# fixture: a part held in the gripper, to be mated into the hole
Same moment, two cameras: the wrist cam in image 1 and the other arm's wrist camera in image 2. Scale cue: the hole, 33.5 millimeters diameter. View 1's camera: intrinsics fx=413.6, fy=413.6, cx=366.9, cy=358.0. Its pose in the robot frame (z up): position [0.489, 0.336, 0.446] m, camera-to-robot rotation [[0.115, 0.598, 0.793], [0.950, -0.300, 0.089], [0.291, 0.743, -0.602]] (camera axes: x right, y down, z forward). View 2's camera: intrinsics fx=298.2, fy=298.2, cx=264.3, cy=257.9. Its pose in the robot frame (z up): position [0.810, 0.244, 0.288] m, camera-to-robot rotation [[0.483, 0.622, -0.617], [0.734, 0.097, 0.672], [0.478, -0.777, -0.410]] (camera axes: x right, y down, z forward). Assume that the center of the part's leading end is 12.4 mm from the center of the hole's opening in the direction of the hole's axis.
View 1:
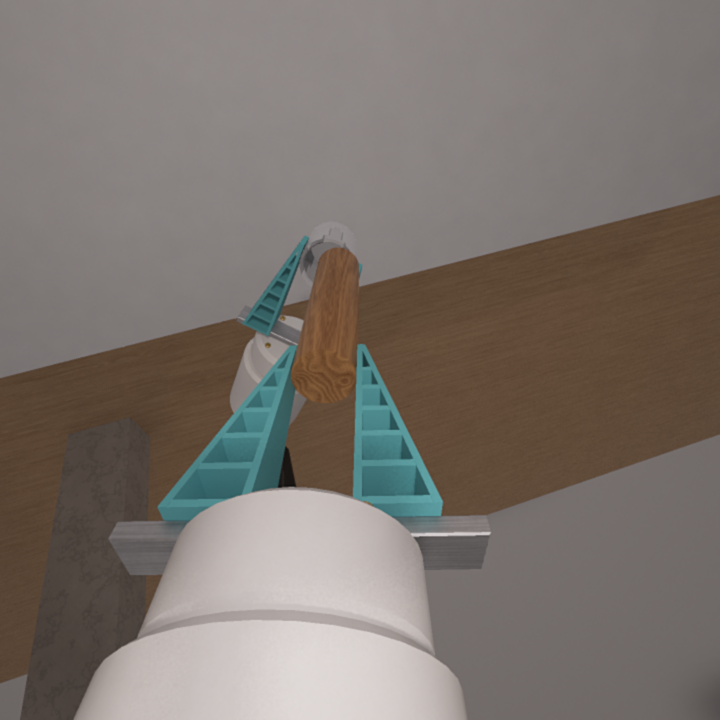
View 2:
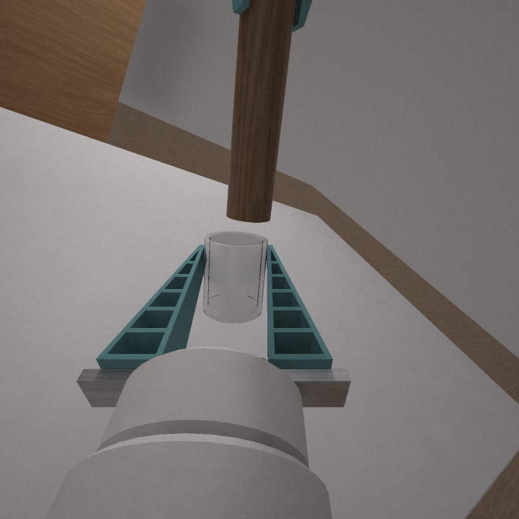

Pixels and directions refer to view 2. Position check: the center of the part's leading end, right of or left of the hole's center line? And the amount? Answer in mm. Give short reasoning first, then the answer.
Tip at (248, 217), hole at (236, 238)
Gap along the axis ≈ 12.4 mm
Pushed straight in, it lands at (247, 236)
Its miss has a component of 10.3 px right
Scale that way ≈ 1.58 px/mm
Offset = 10.3 / 1.58 = 6.5 mm
Final answer: Right, 6.5 mm
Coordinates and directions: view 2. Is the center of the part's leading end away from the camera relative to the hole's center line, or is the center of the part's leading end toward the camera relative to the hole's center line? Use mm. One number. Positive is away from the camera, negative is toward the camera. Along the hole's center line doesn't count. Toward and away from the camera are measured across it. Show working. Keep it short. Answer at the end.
View 2: tip at (248, 217), hole at (236, 238)
View 1: tip at (338, 267), hole at (327, 266)
Let g be the gap along the axis, d the offset away from view 2's camera, and s the offset to the right in view 2
s ≈ 6.5 mm
In view 2 it looks 13.6 mm out along the axis: 0.97 g + 0.24 d = 13.6
In view 1 it looks -1.3 mm out along the axis: 0.34 g - 0.93 d + 0.11 s = -1.3
Solving: g = 12.4 mm, d = 6.7 mm
Final answer: 6.7
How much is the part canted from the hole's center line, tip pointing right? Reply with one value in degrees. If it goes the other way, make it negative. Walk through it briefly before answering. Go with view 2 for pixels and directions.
Tip at (248, 217)
50 mm back along its center line: (256, 132)
If it were straight, that would be at (254, 132)
The difference has a component of 2.1 px right
At about 1.72 px/mm, that's 2.1 / 1.72 = 1.2 mm
Its tail end leans asin(1.2 / 50) = 1° that way, so its tip points left
Final answer: -1
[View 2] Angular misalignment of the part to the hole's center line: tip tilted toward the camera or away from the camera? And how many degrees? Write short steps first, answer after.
If it were straight, the part would be seen about 80° from end-on
It's seen about 78° from end-on
Its tail end leans 80 - 78 = 2° toward the camera, so its tip points away from the camera
Final answer: Away, 2 degrees
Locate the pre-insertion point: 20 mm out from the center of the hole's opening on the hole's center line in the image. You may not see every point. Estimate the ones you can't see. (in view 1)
(325, 276)
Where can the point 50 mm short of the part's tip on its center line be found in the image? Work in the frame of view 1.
(334, 299)
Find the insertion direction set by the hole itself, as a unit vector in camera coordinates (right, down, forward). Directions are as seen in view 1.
[0.00, -0.52, 0.85]
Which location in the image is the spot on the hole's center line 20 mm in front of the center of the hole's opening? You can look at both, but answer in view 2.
(238, 206)
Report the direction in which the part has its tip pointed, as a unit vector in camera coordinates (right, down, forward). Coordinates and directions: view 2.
[-0.11, 0.94, 0.33]
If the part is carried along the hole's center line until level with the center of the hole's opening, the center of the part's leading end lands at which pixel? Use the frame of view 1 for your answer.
(339, 261)
